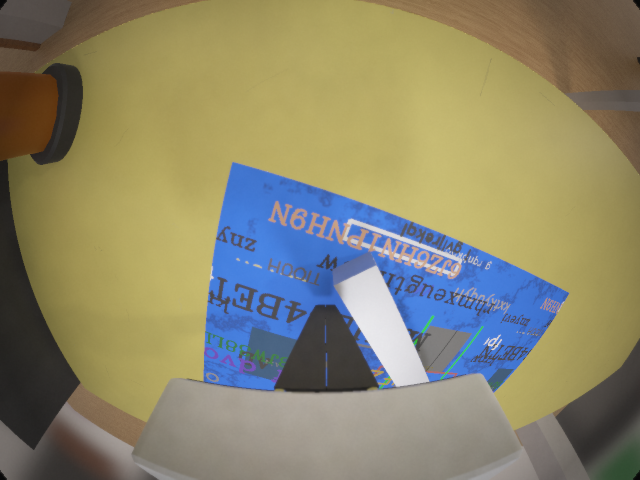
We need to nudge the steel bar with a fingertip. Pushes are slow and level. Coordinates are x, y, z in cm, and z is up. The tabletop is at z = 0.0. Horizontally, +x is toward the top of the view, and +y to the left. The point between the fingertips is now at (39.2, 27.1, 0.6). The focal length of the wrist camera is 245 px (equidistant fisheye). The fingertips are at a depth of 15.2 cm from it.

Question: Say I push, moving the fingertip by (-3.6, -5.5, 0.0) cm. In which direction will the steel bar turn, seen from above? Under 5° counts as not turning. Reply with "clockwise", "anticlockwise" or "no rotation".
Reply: clockwise

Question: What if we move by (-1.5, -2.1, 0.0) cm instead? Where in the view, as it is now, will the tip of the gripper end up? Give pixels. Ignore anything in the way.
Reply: (356, 324)

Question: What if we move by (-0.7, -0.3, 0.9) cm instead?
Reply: (329, 325)
